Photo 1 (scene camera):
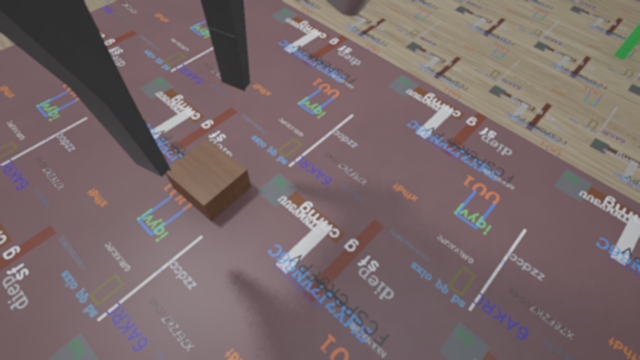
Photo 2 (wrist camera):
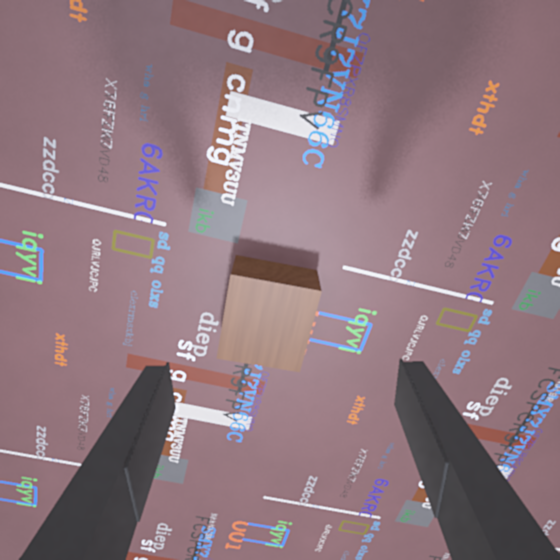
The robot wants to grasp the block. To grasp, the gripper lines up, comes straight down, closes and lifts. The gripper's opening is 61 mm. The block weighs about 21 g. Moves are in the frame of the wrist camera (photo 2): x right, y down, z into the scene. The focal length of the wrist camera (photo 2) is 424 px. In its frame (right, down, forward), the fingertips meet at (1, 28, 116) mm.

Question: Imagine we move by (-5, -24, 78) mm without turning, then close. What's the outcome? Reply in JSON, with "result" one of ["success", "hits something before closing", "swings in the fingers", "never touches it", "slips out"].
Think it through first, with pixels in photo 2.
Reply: Open fingertips: (205, 290) and (339, 288)
Their height above the table: 5 mm
Way in: clear.
The fingers overlap it by 17 mm from their tips.
Width at the pads: 41 mm
Once gripped, the pads press on it about 5° from head-on.
Weight: about 21 g
Center of mass: (267, 313), 10 mm horizontally from the middle of where it's gripped
The pads can hold that.
Answer: {"result": "success"}

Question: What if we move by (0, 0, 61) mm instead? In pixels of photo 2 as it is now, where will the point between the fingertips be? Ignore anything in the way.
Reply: (284, 347)

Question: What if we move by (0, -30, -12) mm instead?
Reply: (285, 274)

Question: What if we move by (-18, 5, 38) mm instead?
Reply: (232, 371)

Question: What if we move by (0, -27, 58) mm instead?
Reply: (283, 283)

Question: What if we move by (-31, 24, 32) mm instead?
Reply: (195, 430)

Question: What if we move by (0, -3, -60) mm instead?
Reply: (289, 472)

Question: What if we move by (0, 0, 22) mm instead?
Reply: (283, 366)

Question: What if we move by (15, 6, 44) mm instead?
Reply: (323, 371)
